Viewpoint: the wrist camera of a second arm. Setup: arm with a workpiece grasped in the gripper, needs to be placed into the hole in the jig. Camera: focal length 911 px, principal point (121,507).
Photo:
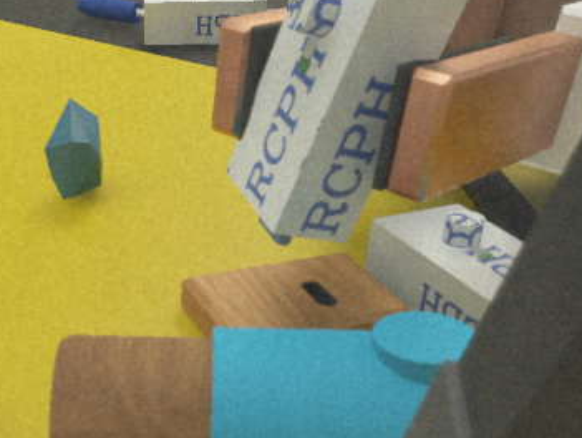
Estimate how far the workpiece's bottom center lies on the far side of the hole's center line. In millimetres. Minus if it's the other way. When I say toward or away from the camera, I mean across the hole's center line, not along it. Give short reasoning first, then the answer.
Bottom at (272,232), hole at (319,293)
Gap along the axis ≈ 19.9 mm
Pushed straight in, it lands at (264,319)
Its miss has a component of 30.1 px to the near side
Scale that way ≈ 2.14 px/mm
Offset = 30.1 / 2.14 = 14.1 mm
=> -14.1

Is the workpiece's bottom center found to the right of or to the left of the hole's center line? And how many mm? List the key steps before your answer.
Bottom at (272,232), hole at (319,293)
Gap along the axis ≈ 19.9 mm
Pushed straight in, it lands at (264,319)
Its miss has a component of 51.0 px left
Scale that way ≈ 4.53 px/mm
Offset = 51.0 / 4.53 = 11.3 mm
=> 11.3 mm left

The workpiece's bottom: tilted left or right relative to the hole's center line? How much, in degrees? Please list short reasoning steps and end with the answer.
Bottom at (272,232)
30 mm back along its center line: (337,85)
If it were straight, that would be at (287,75)
The difference has a component of 51.4 px right
At about 5.54 px/mm, that's 51.4 / 5.54 = 9.3 mm
Its tail end leans asin(9.3 / 30) = 18° that way, so its bottom points left
=> 18° left

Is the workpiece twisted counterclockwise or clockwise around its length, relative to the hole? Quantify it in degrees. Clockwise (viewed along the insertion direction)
1° counterclockwise

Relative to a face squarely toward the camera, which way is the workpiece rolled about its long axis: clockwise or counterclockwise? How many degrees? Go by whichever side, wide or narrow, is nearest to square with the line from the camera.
35° counterclockwise

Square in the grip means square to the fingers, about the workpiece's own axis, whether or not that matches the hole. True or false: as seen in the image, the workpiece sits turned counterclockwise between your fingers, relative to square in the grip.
False
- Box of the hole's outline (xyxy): [303, 282, 335, 304]
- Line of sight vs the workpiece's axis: 68°
